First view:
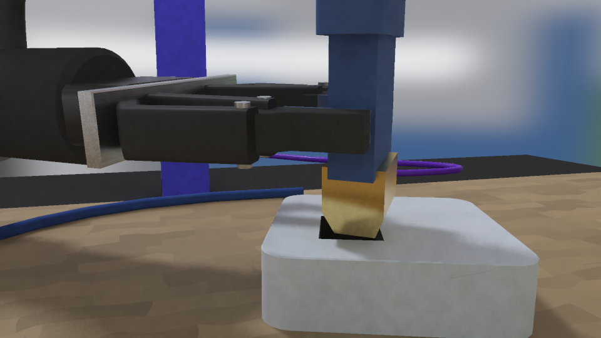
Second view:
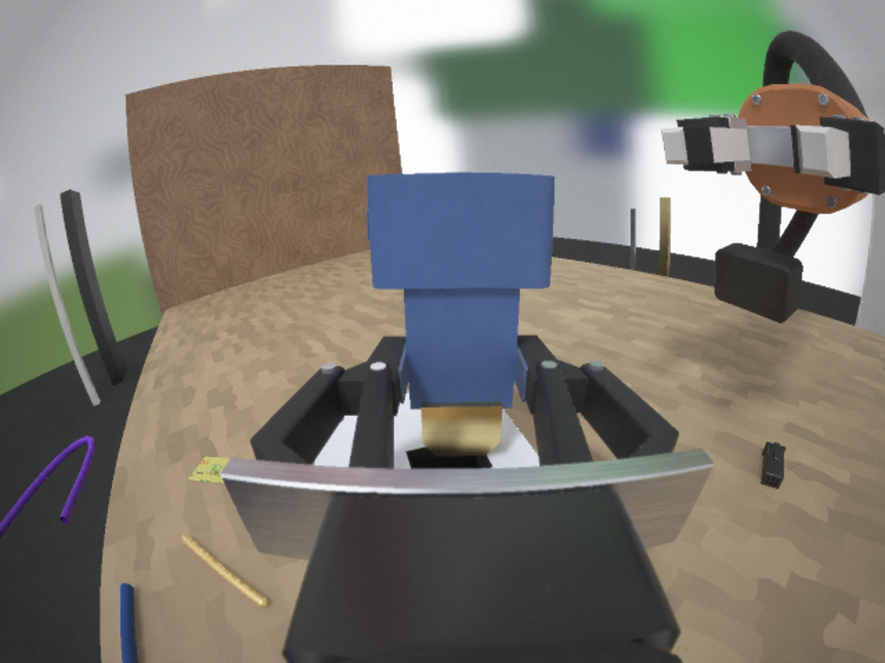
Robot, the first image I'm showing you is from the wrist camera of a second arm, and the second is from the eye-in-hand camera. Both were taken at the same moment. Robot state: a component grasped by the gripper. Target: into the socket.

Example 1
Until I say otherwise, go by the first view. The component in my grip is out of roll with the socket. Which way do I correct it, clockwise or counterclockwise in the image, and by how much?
Counterclockwise, by 15°.

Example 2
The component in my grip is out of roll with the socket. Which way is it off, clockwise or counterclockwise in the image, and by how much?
Clockwise, by 15°.

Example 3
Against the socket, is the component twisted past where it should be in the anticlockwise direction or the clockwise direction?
clockwise

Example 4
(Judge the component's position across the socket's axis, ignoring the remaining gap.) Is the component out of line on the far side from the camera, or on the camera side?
On the camera side, 6.4 mm.

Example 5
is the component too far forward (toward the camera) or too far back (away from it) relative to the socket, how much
too far forward, 6.4 mm

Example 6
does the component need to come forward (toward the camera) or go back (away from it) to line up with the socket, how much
back, 6.4 mm

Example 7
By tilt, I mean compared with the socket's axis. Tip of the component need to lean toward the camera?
Yes

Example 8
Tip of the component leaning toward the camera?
No

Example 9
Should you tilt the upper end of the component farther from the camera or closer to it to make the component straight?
farther

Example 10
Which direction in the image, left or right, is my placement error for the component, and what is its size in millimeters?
Right, 3.9 mm

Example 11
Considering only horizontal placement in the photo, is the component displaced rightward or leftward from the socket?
It's displaced rightward.

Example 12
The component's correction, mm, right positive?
-3.9 mm
